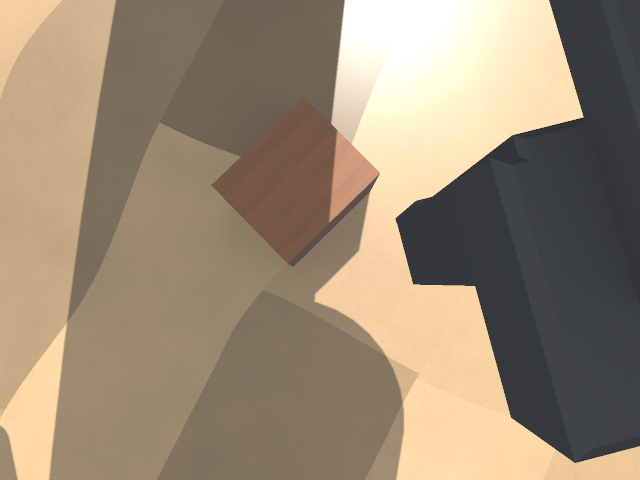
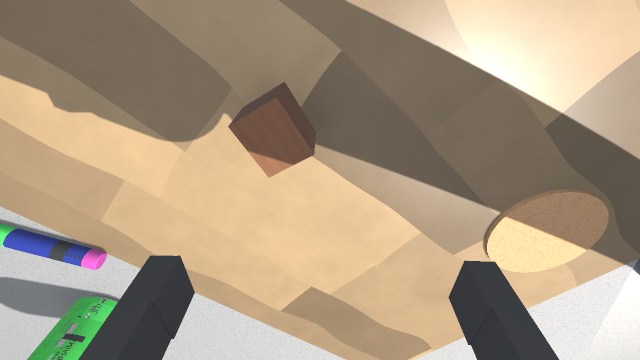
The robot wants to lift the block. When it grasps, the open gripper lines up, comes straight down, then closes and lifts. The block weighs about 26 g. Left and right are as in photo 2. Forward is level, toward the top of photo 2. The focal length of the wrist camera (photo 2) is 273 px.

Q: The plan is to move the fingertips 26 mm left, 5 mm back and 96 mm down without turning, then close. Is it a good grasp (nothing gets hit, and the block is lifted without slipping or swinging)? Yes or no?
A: No

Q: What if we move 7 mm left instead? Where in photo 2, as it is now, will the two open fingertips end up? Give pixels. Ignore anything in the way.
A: (170, 274) and (437, 279)

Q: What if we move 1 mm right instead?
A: (190, 274) and (458, 279)
